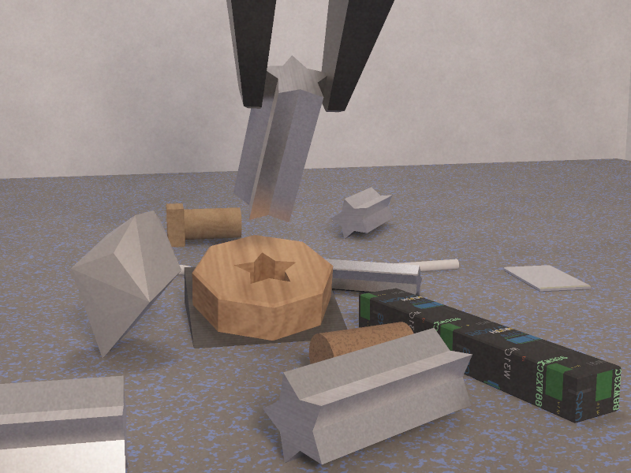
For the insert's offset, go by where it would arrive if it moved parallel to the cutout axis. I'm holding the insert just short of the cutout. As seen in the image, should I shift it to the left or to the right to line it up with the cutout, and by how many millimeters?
To the right, 1.1 mm
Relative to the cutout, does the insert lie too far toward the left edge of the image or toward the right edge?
It lies too far toward the left edge.
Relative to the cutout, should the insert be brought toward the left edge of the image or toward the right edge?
It should be brought toward the right edge.
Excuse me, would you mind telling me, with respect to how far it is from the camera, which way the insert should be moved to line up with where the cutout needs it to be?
Nearer the camera
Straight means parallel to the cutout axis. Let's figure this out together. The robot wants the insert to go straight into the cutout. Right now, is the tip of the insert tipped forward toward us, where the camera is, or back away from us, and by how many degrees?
Back away from us, 16 degrees.
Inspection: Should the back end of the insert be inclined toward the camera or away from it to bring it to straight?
The back end should be inclined 16° away from the camera.
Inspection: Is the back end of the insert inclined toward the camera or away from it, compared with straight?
The back end is inclined 16° toward the camera.
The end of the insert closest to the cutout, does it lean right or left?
It leans left.
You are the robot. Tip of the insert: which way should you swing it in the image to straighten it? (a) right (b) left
a
